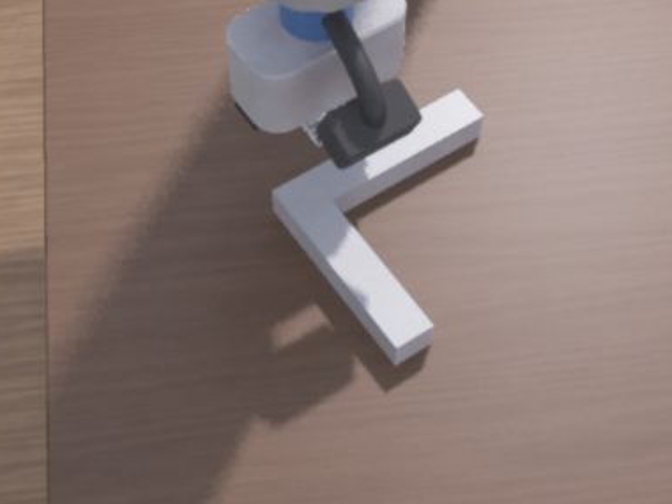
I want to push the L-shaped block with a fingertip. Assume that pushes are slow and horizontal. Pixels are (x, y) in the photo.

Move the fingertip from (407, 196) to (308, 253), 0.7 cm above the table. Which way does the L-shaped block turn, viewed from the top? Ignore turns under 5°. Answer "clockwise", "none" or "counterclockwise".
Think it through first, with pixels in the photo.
In the photo, it goes mostly left.
The center of mass is at (372, 211).
The push's line passes through the center of mass.
Pushing left, through the center of mass, slides it with almost no turn.
Answer: none
